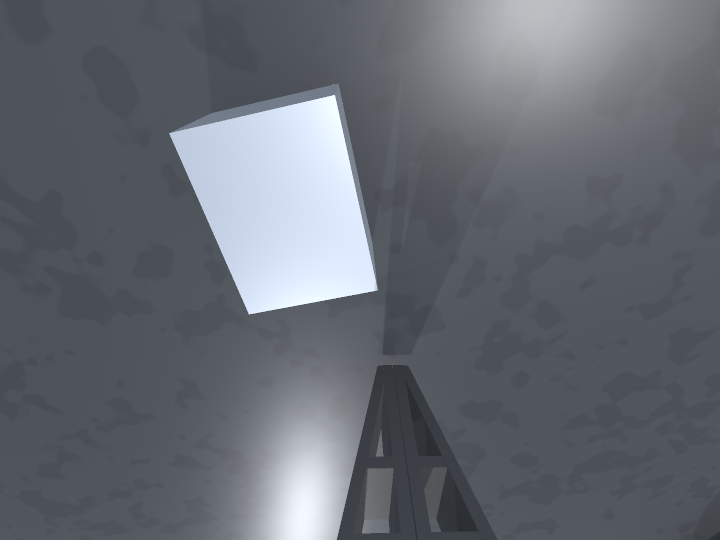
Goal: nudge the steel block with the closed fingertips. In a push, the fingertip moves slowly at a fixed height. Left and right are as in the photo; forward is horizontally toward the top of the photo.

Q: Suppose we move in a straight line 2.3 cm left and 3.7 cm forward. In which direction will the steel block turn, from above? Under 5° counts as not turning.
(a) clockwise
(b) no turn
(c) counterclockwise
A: a
